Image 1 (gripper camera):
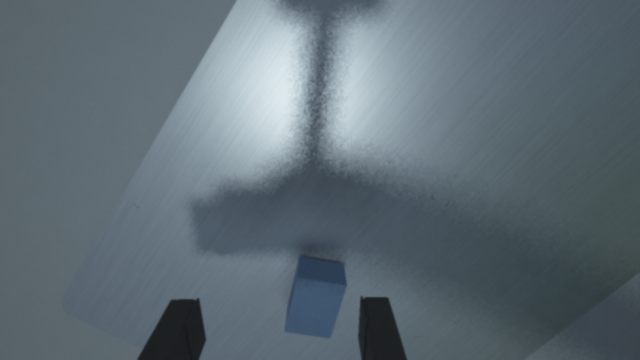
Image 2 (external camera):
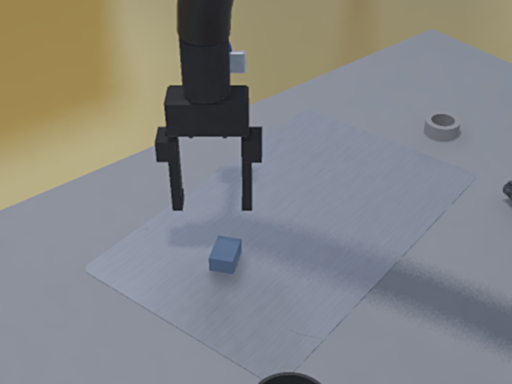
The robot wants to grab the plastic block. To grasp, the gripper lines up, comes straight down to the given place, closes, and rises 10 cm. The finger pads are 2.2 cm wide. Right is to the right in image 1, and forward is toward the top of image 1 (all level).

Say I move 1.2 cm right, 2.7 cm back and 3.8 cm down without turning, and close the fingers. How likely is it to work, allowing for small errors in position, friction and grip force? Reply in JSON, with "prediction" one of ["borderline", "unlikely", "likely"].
{"prediction": "borderline"}

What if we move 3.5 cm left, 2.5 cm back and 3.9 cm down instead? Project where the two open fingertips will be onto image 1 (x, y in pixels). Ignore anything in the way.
(166, 300) and (284, 299)

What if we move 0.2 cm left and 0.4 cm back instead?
(200, 327) and (354, 325)
